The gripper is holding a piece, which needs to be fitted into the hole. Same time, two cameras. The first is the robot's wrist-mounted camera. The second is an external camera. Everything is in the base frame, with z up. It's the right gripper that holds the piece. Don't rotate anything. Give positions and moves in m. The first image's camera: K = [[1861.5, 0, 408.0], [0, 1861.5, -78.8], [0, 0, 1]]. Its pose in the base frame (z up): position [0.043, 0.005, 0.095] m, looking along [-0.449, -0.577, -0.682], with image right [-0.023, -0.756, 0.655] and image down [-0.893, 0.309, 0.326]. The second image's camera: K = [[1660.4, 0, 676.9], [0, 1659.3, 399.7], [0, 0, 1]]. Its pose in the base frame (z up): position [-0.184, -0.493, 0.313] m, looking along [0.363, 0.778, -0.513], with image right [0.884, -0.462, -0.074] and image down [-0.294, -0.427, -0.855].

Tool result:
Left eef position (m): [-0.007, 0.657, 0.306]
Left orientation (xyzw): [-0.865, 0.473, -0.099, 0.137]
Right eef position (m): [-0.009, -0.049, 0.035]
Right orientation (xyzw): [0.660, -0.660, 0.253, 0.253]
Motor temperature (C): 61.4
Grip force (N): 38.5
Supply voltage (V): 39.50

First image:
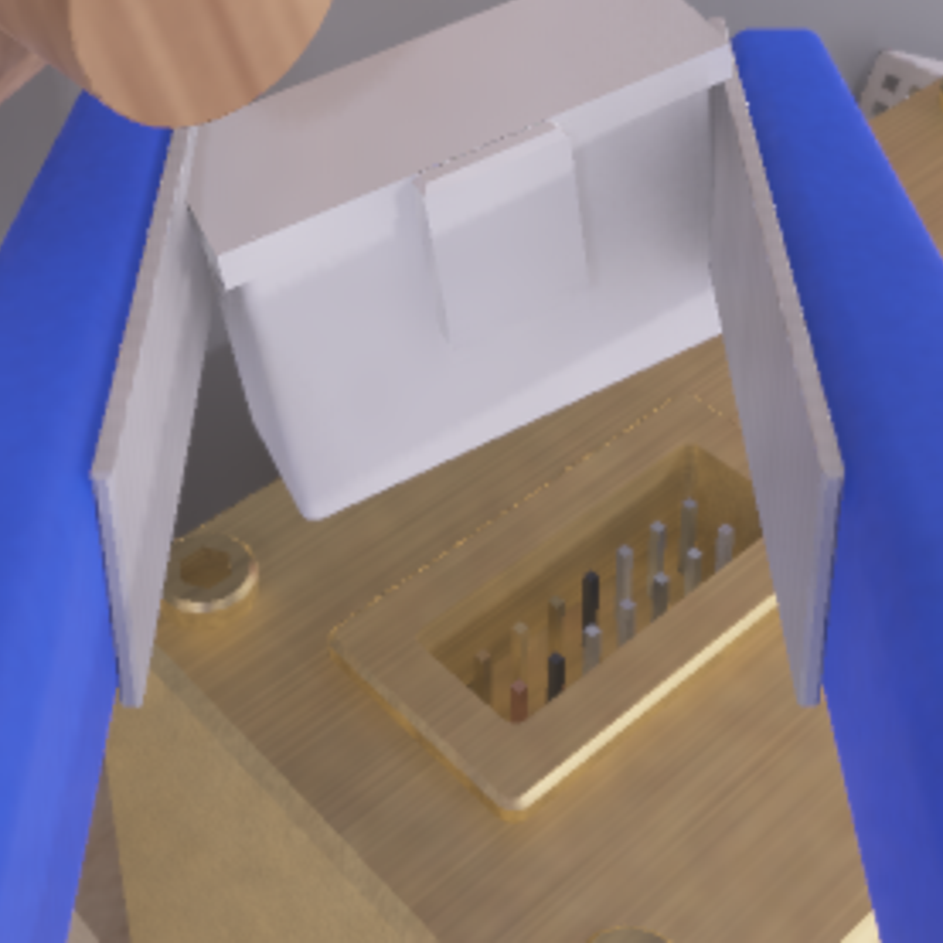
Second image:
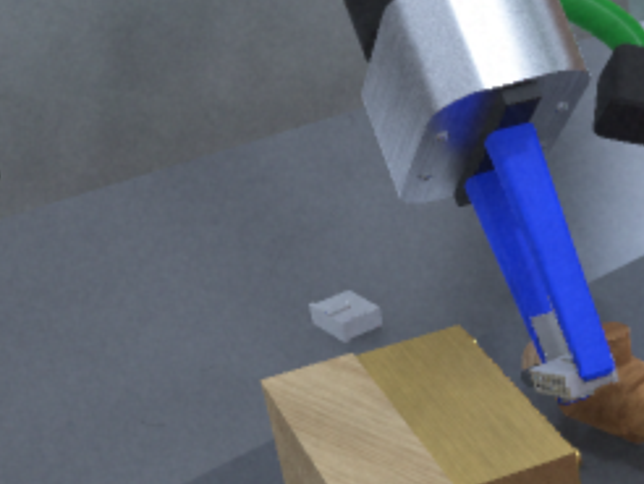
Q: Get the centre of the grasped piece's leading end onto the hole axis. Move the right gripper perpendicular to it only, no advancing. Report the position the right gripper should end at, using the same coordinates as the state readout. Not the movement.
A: [-0.009, -0.059, 0.034]
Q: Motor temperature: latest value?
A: 61.4 C
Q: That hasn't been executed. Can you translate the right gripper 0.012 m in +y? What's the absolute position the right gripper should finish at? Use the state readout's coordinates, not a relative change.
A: [-0.009, -0.037, 0.035]
